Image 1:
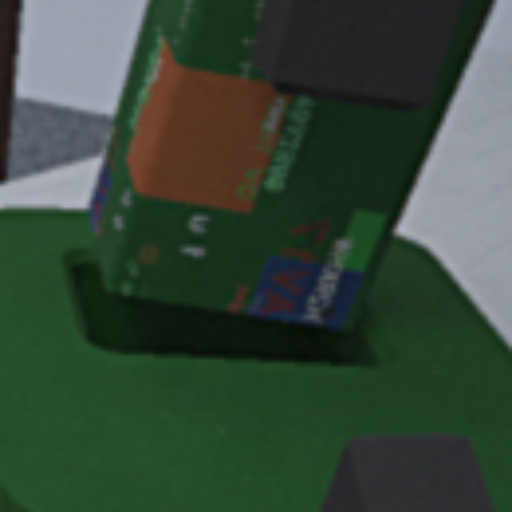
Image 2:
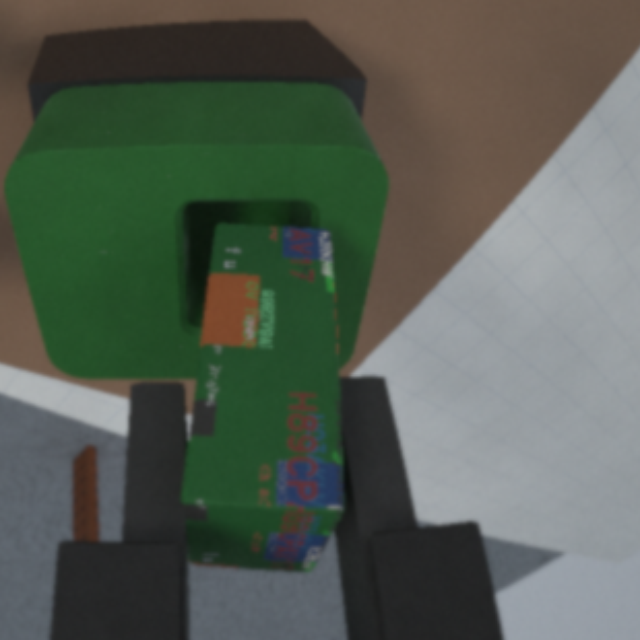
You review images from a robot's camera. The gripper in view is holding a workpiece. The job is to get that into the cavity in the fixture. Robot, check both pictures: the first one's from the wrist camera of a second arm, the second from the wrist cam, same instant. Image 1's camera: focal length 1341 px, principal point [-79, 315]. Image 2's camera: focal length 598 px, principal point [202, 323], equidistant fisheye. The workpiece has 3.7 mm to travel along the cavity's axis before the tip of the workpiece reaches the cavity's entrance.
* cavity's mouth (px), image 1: [220, 302]
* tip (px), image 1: [214, 266]
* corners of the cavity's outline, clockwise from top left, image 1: [70, 250], [329, 265], [391, 362], [94, 345]
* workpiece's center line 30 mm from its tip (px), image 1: [273, 103]
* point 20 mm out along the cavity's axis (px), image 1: [242, 190]
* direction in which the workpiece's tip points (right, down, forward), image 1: [-0.18, 0.82, 0.54]
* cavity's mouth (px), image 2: [245, 274]
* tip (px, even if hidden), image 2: [268, 281]
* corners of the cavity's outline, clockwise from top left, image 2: [181, 205], [314, 205], [298, 331], [187, 332]
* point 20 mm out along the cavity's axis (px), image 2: [249, 323]
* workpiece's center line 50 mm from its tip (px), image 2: [261, 443]
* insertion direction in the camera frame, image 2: [0.00, -0.69, 0.72]
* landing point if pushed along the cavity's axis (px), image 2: [267, 273]
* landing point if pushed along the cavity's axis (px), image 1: [211, 286]
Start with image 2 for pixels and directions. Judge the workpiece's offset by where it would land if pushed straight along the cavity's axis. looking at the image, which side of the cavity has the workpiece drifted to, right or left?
right
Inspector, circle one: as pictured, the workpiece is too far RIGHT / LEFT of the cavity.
Right
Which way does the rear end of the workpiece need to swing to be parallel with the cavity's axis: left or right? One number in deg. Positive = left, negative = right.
-6
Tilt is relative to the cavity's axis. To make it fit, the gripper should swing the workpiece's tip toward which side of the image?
Left
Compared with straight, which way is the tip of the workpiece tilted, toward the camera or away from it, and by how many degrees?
Toward the camera, 6°
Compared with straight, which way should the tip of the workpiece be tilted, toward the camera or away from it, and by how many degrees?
Away from the camera, 6°
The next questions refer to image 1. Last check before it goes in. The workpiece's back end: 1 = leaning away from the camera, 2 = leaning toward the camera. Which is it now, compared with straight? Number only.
2
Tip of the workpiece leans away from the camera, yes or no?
Yes
